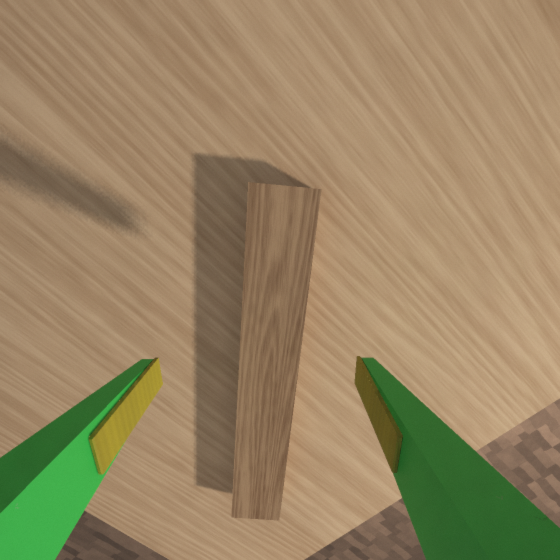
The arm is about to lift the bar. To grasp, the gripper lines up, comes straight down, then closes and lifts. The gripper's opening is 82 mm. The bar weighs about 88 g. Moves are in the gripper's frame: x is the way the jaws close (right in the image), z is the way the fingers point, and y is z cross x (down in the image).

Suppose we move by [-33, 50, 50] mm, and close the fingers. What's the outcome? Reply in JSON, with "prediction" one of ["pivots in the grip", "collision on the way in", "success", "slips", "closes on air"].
{"prediction": "collision on the way in"}

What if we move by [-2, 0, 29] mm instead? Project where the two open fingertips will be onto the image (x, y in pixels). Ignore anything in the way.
[183, 336] and [336, 335]

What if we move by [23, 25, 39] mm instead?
[234, 366] and [372, 365]

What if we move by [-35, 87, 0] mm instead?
[117, 514] and [275, 514]

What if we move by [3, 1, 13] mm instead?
[180, 354] and [353, 353]
